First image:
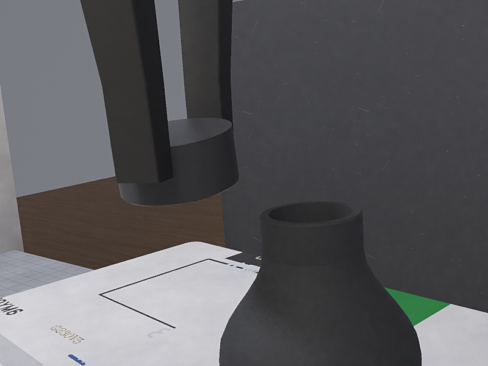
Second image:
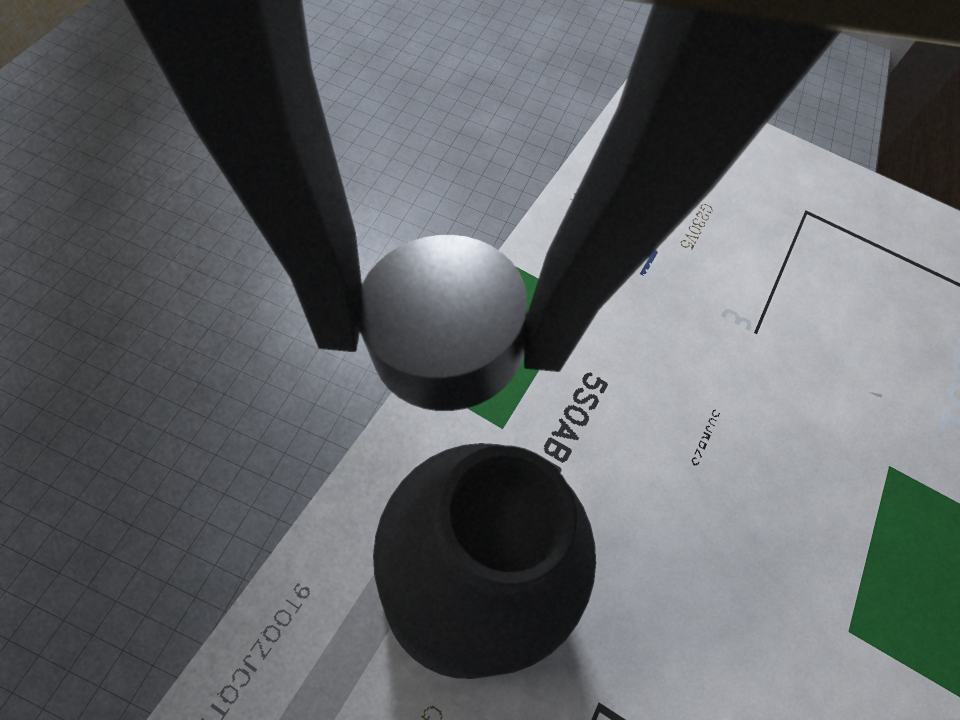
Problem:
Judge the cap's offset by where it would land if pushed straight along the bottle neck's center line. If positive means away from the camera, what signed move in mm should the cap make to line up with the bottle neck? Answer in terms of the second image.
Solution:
-36.2 mm

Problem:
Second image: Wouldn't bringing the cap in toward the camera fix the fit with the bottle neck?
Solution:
Yes

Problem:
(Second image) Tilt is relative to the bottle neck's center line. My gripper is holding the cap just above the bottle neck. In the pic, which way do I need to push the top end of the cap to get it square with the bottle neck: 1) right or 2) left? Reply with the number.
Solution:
1

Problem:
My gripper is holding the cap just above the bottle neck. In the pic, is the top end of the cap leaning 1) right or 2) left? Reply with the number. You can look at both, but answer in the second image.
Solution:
2

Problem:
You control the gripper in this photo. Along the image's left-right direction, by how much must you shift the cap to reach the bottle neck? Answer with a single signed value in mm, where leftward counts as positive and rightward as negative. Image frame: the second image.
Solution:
-26.2 mm

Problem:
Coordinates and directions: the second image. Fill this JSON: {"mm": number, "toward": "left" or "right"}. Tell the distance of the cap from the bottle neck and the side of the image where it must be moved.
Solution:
{"mm": 26.2, "toward": "right"}
